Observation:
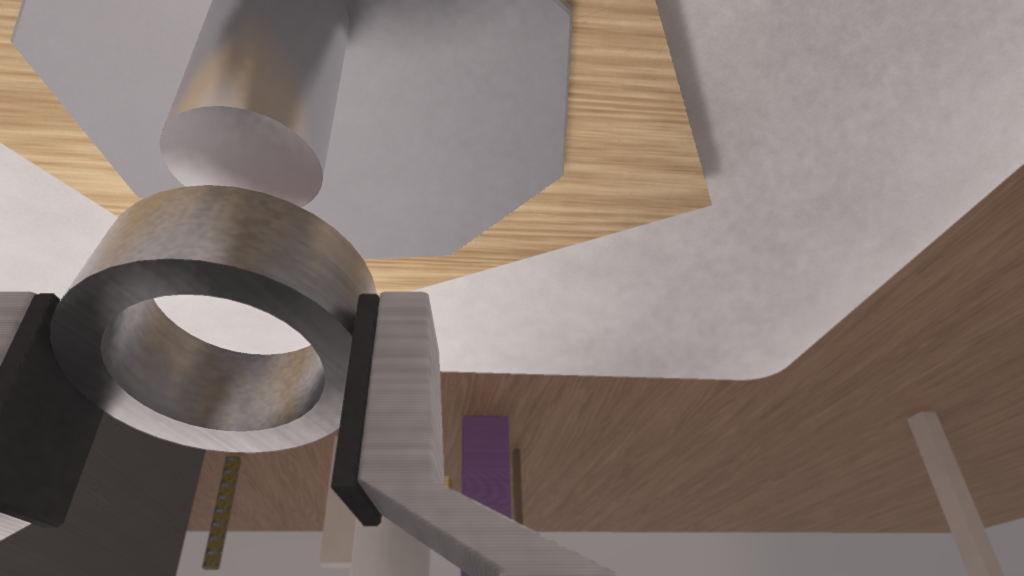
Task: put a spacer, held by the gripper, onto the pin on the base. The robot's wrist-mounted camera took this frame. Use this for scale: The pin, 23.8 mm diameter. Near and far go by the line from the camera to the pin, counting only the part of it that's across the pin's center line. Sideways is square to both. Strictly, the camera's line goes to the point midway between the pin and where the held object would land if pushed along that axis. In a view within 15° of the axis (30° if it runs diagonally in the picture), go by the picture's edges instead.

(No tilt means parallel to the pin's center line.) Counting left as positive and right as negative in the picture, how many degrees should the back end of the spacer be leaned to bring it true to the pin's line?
-5°
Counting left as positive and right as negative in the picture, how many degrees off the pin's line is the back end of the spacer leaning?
5°
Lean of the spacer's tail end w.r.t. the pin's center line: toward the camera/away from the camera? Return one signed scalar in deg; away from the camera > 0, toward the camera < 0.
-14
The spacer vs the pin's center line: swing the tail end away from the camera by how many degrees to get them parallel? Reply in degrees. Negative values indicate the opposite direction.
14
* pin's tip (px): (244, 165)
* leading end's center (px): (246, 293)
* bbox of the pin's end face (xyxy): [159, 106, 322, 214]
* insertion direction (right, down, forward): [-0.03, -0.84, 0.54]
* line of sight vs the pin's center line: 49°
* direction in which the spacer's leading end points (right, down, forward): [-0.05, -0.68, 0.73]
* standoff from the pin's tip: 22 mm
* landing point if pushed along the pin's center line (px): (274, 174)
